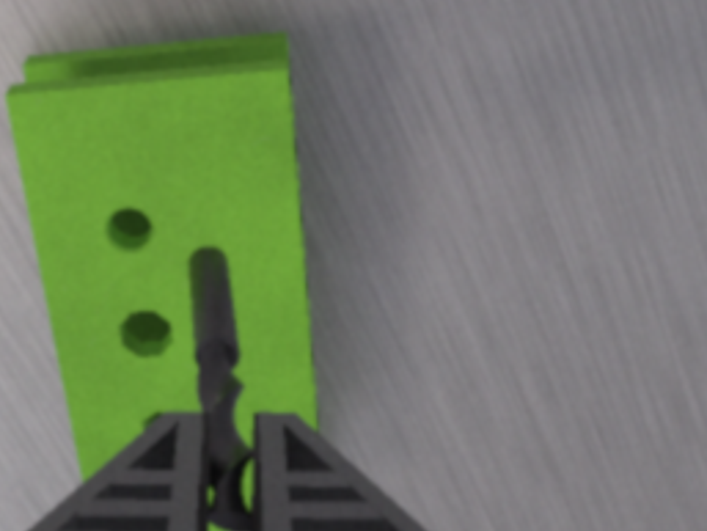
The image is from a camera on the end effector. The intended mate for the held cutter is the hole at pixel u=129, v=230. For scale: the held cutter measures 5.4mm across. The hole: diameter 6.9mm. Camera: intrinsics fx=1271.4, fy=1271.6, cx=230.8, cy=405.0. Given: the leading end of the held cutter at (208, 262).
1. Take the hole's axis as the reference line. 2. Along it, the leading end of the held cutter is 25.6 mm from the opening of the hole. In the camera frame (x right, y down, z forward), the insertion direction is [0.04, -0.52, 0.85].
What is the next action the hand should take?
Tilt the held cutter's back end 5 deg left, pivoting on its leading end. Move the held cutter 11.8 mm left and 9.3 mm to the far side. Then push it straight in.

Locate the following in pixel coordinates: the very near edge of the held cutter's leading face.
(211, 248)

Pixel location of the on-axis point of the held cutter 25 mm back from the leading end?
(217, 352)

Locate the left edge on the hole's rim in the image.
(107, 225)

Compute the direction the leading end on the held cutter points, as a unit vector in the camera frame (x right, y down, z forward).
[-0.06, -0.52, 0.85]

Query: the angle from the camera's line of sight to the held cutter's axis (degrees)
25

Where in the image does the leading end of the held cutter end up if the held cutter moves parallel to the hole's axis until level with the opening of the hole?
(216, 189)

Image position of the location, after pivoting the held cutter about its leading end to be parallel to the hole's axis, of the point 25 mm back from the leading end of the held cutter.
(196, 354)
